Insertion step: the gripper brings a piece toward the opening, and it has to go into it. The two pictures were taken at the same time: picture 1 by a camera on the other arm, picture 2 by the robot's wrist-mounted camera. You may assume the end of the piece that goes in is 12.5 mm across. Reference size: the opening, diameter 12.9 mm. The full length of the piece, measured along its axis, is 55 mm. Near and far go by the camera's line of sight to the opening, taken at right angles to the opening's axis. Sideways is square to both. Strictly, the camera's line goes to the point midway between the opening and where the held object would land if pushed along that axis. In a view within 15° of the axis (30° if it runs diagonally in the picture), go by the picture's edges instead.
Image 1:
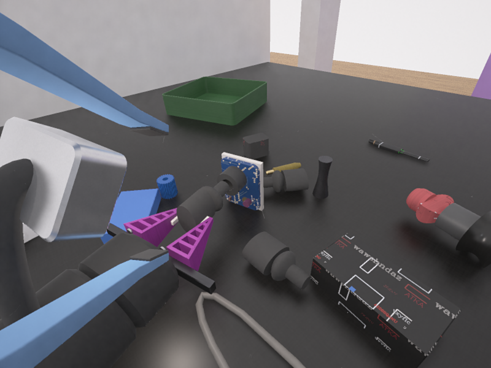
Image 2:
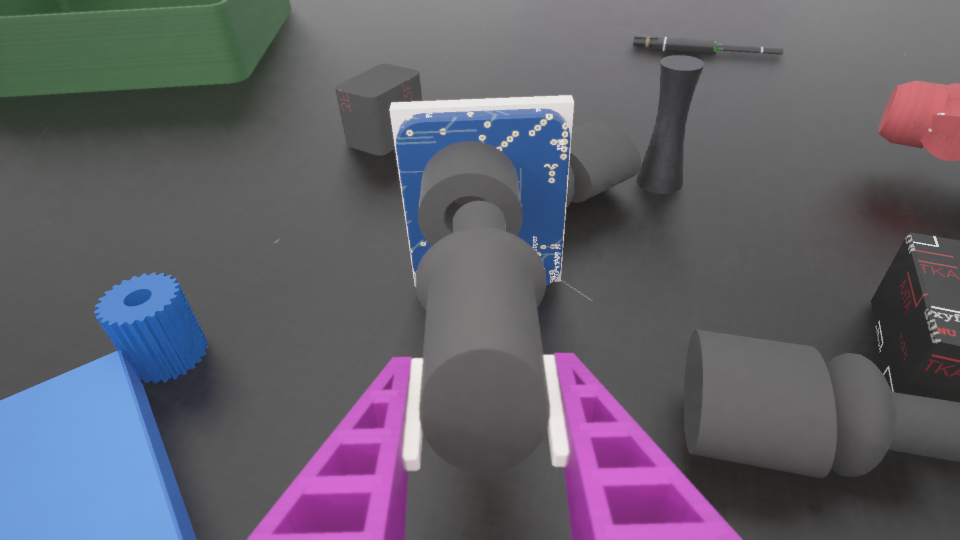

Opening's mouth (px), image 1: (227, 185)
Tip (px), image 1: (224, 186)
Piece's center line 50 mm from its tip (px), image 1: (190, 217)
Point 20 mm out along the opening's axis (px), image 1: (215, 196)
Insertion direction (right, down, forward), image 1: [0.52, -0.53, 0.67]
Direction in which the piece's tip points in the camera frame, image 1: [0.52, -0.52, 0.67]
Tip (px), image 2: (479, 221)
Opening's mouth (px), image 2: (470, 219)
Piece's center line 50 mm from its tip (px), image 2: (484, 391)
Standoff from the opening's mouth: 7.5 mm
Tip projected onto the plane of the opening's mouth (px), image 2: (478, 204)
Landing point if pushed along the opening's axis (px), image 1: (228, 182)

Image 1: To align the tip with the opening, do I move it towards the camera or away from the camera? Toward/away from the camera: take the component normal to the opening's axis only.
Away

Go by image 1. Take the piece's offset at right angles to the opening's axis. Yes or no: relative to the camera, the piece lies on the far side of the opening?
No

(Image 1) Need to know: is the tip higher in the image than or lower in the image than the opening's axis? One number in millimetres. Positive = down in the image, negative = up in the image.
-1.1

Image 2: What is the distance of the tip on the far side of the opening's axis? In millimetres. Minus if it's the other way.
-4.3

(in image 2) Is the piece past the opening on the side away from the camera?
No
